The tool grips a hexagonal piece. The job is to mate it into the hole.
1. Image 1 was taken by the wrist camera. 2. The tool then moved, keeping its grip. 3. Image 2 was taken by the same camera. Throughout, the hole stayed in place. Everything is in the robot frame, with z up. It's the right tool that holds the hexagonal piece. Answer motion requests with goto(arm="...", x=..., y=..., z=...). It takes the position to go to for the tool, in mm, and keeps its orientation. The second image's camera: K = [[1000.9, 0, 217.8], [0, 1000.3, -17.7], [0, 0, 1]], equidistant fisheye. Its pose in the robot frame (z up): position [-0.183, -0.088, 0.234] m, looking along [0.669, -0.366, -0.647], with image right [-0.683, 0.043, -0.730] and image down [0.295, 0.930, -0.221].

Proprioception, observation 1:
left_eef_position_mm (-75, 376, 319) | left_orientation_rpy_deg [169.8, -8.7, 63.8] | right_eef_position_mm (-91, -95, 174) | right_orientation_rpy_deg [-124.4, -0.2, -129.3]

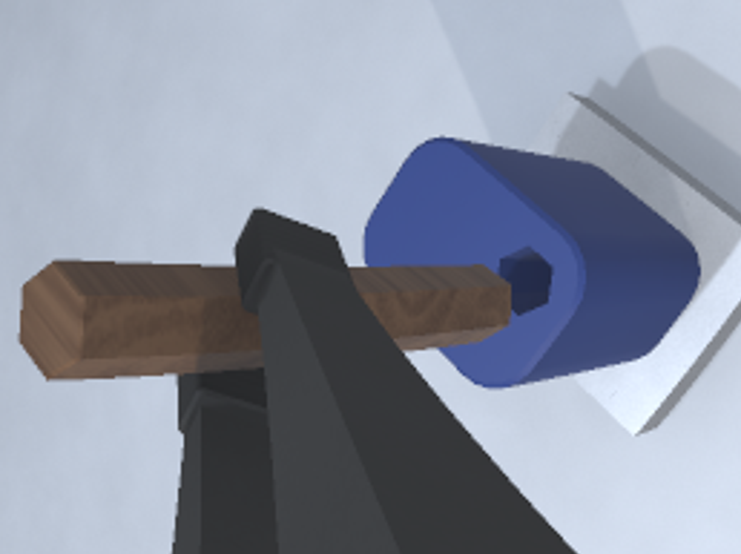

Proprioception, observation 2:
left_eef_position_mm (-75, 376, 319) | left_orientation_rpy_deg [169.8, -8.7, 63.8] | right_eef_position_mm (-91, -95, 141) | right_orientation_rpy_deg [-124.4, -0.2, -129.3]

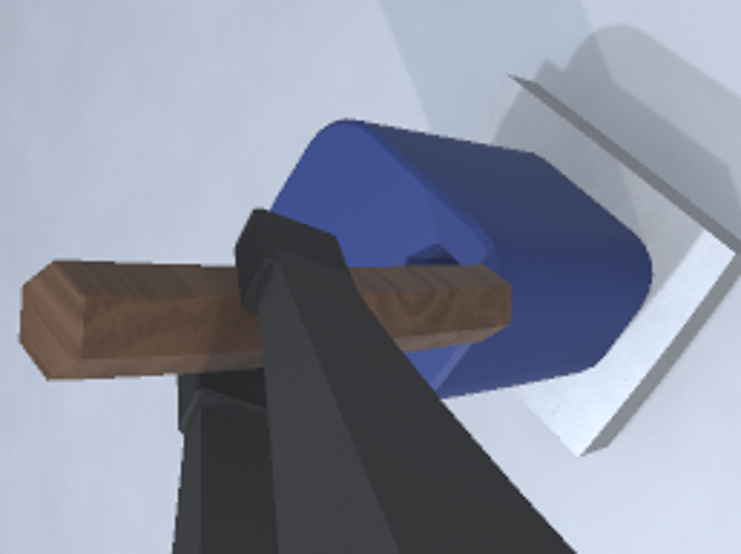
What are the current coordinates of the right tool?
(-91, -95, 141)

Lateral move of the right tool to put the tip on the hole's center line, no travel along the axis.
goto(arm="right", x=-79, y=-100, z=141)

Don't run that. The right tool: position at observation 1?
(-91, -95, 174)
